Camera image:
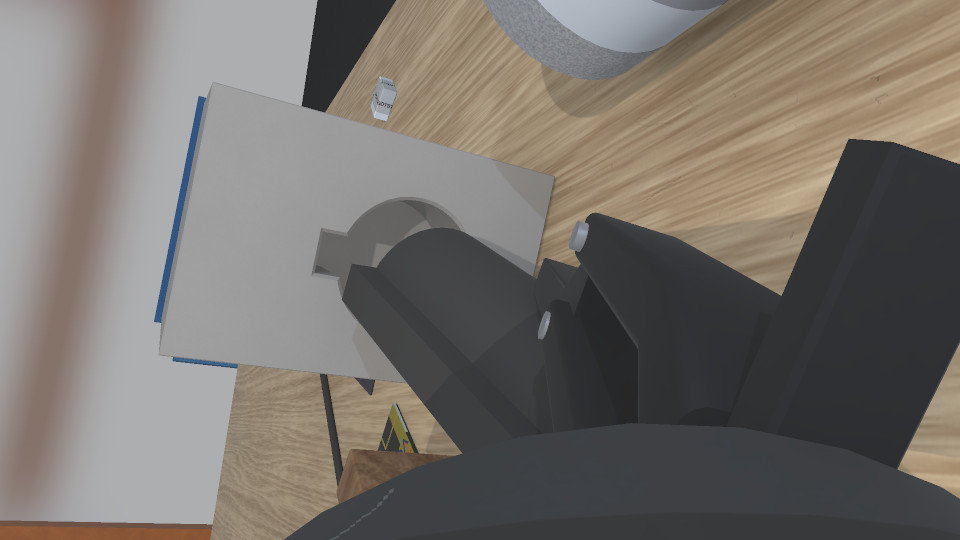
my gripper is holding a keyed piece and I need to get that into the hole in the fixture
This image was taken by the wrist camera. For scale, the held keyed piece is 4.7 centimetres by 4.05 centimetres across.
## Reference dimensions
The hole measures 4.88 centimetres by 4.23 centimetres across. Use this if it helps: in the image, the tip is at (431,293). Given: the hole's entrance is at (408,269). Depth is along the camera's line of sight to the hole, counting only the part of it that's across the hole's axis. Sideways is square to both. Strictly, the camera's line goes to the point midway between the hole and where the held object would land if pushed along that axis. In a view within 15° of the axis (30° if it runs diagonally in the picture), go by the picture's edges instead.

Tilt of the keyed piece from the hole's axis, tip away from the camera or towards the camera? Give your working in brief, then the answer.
Tip at (431,293)
50 mm back along its center line: (518,371)
If it were straight, that would be at (507,326)
The difference has a component of 30.2 px away from the camera
At about 3.81 px/mm, that's 30.2 / 3.81 = 7.9 mm
Its rear end leans asin(7.9 / 50) = 9° that way, so its tip points towards the camera
So: towards
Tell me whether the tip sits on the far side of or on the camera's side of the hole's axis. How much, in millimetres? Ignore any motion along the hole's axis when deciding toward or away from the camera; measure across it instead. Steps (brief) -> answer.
Tip at (431,293), hole at (408,269)
Gap along the axis ≈ 13.1 mm
Pushed straight in, it lands at (417,286)
Its miss has a component of 14.4 px away from the camera
Scale that way ≈ 3.07 px/mm
Offset = 14.4 / 3.07 = 4.7 mm
So: 4.7 mm to the far side
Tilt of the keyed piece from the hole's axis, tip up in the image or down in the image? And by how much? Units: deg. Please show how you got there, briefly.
Tip at (431,293)
50 mm back along its center line: (518,371)
If it were straight, that would be at (507,326)
The difference has a component of 39.1 px down in the image
At about 4.39 px/mm, that's 39.1 / 4.39 = 8.9 mm
Its rear end leans asin(8.9 / 50) = 10° that way, so its tip points up in the image
So: 10° up
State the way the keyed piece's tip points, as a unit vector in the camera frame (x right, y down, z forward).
[-0.46, -0.34, 0.82]
